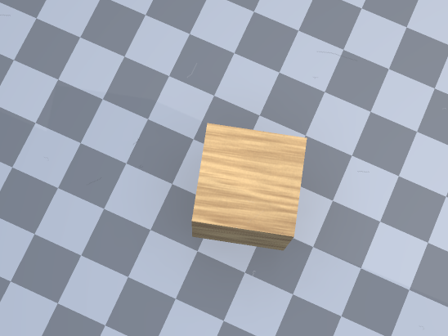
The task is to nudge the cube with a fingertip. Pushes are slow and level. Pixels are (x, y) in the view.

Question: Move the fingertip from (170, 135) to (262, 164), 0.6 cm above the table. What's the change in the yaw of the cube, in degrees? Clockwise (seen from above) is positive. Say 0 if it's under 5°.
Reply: 50
